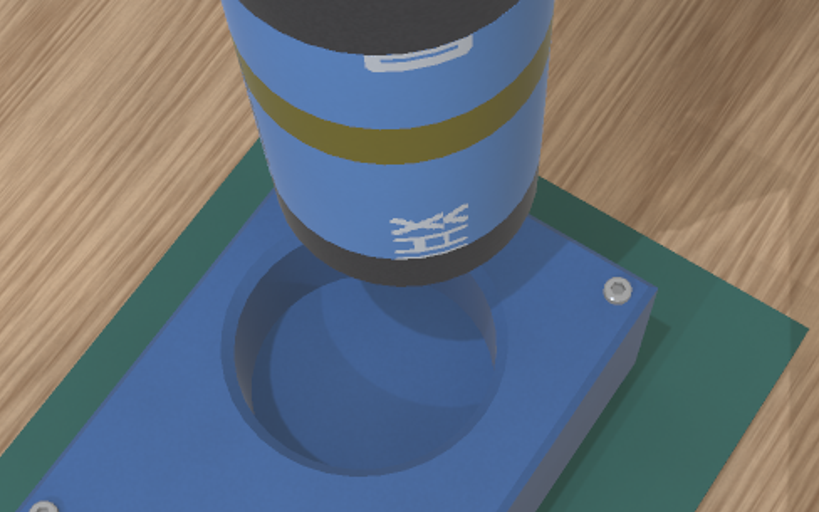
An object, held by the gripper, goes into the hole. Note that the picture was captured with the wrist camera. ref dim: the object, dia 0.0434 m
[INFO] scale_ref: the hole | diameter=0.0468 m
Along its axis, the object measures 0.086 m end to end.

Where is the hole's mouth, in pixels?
[364, 340]

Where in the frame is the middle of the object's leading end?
[407, 174]

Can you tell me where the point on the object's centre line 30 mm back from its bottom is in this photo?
[396, 58]

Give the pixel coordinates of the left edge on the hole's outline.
[232, 358]

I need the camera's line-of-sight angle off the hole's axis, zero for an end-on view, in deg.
25 degrees

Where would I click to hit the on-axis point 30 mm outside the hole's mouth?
[347, 257]

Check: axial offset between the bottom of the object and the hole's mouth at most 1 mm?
No

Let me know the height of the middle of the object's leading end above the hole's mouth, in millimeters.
19.9 mm

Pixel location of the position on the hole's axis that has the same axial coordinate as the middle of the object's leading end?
[353, 288]

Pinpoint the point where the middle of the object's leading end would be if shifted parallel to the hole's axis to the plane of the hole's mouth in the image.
[412, 234]

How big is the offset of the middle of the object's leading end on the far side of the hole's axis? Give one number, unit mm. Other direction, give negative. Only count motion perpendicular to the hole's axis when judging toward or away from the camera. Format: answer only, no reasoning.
19.5

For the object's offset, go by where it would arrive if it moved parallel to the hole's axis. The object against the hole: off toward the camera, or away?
away

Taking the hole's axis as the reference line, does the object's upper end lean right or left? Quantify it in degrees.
0 degrees
